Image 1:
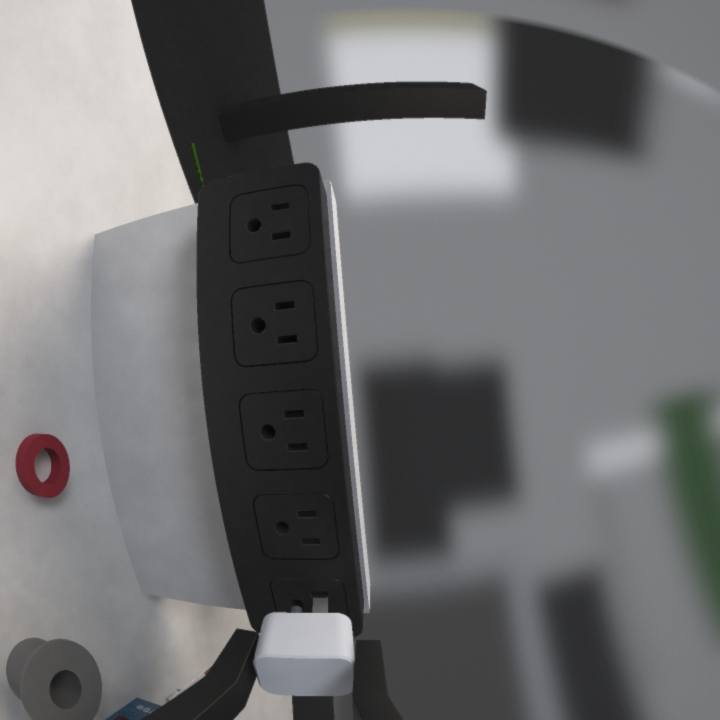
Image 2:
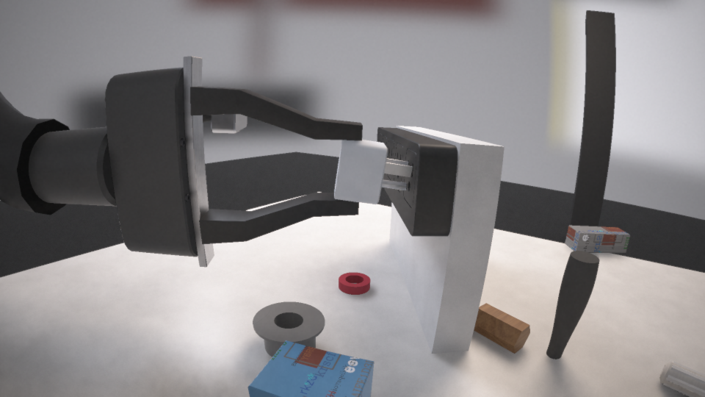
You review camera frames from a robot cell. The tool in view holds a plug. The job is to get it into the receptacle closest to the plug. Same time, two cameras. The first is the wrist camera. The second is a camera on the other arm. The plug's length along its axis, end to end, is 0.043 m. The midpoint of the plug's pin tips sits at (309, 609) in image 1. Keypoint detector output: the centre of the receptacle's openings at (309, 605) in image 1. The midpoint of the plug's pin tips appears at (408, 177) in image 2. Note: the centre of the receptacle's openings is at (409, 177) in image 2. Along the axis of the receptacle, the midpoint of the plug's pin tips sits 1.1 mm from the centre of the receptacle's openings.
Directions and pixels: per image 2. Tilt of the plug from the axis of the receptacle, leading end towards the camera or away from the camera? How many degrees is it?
1.2 degrees away
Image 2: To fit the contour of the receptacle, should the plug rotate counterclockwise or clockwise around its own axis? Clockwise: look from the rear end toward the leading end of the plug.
counterclockwise
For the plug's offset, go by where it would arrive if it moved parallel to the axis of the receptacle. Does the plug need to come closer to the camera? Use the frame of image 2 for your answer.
No.
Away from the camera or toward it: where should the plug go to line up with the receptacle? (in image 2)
Away from it
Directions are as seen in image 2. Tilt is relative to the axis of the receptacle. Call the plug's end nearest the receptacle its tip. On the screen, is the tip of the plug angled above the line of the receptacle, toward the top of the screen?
No
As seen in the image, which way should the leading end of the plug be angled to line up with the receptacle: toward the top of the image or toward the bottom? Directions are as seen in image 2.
top
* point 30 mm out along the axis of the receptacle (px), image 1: (297, 650)
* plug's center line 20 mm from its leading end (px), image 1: (307, 638)
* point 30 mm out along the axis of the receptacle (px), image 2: (360, 175)
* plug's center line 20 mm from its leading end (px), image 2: (375, 172)
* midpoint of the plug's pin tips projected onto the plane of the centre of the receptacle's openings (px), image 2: (410, 177)
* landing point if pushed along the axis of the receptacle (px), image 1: (310, 607)
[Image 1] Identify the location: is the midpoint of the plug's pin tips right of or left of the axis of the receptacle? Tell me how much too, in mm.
0.5 mm right
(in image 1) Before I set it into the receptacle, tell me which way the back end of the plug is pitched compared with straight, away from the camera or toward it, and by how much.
Toward the camera by 2.1°
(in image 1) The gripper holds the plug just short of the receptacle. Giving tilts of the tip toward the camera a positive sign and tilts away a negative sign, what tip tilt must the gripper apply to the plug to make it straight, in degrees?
+2.1°
